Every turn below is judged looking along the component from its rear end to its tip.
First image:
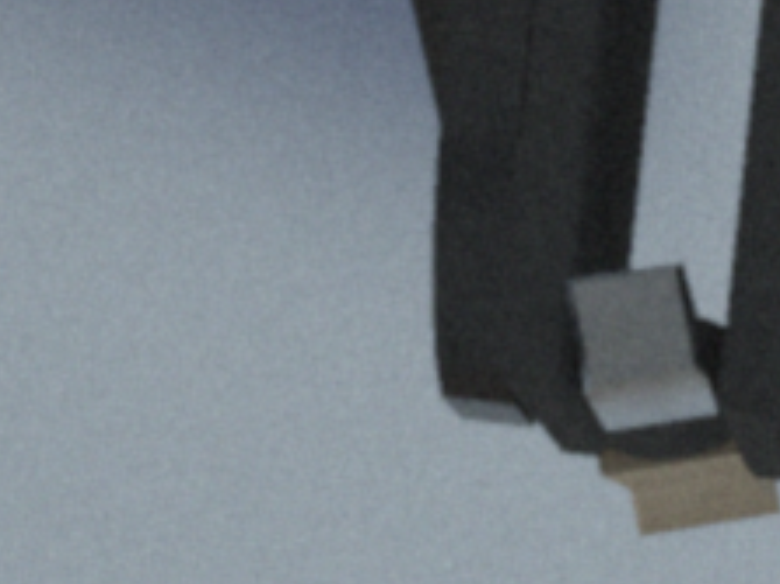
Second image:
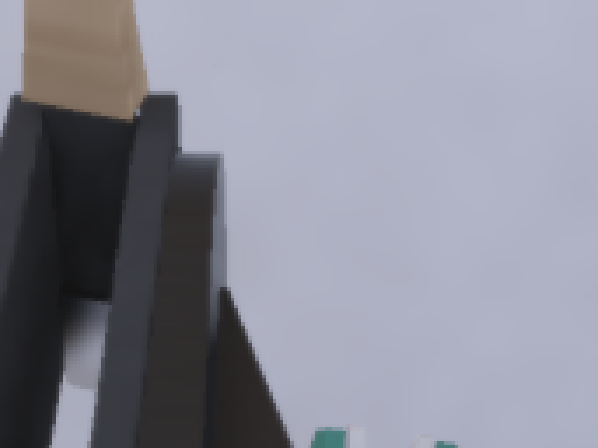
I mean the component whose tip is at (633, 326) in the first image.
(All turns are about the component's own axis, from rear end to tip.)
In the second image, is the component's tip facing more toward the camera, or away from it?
Away
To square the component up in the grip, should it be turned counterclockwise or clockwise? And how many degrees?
17 degrees counterclockwise
